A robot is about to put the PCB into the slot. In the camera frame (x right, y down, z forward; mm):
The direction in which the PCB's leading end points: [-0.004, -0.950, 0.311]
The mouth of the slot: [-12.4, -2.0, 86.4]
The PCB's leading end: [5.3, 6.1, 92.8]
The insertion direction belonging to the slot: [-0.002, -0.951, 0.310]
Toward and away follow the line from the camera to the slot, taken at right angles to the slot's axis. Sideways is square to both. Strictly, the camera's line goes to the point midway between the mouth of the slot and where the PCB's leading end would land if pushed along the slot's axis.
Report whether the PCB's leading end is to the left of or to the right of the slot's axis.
right
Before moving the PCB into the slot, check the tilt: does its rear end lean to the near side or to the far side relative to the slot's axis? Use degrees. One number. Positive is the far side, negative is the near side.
0
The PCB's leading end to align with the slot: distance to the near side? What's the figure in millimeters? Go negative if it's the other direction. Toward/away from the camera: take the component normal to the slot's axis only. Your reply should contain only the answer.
7.9
